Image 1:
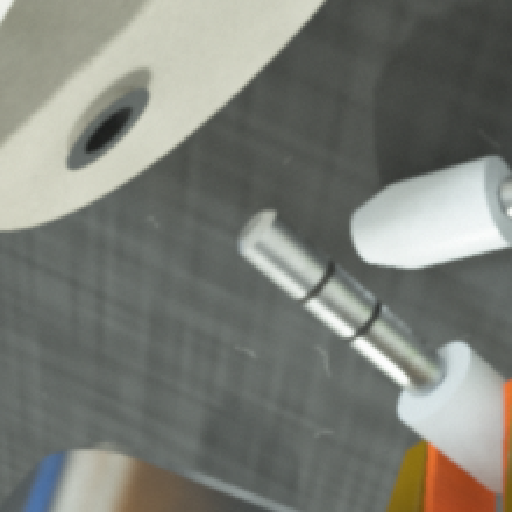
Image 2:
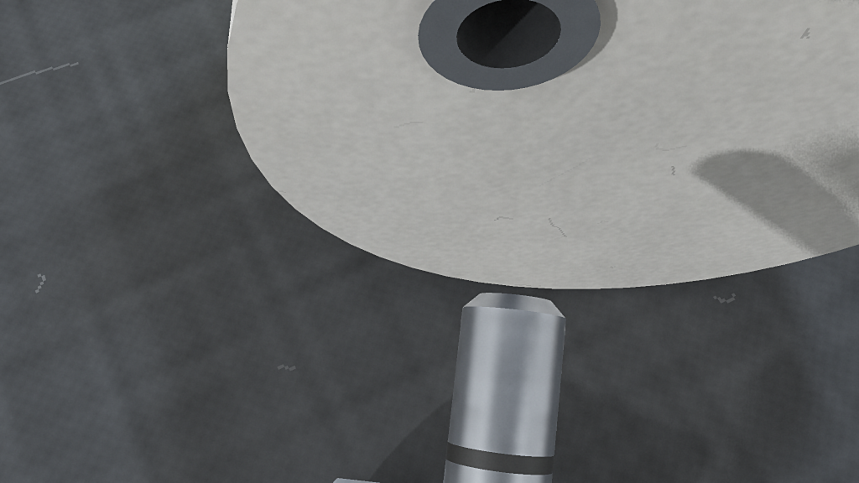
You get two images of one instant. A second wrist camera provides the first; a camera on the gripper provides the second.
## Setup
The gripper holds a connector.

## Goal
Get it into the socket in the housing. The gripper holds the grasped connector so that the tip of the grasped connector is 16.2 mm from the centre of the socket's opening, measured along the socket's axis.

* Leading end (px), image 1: (250, 226)
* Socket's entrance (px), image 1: (108, 129)
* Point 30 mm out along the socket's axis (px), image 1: (321, 334)
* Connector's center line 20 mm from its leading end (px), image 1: (378, 334)
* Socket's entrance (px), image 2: (508, 35)
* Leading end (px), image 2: (515, 298)
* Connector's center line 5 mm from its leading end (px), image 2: (507, 380)
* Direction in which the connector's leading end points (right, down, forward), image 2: [0.12, -0.98, 0.16]
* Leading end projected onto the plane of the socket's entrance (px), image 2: (498, 83)
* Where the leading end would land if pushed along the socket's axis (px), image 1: (137, 115)
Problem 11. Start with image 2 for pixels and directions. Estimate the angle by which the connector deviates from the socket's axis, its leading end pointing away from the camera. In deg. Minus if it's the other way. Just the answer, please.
-14.6
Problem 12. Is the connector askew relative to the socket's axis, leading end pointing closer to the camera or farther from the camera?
Closer
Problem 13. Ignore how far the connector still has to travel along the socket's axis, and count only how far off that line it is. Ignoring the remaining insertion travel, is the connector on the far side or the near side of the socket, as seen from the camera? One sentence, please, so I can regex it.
It is on the far side.
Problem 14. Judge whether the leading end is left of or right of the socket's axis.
Left
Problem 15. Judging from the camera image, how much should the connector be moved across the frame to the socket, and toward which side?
0.9 mm toward the right
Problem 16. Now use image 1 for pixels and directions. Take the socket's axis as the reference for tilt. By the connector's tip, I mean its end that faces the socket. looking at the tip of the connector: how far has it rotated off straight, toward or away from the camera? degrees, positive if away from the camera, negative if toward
-17.2°
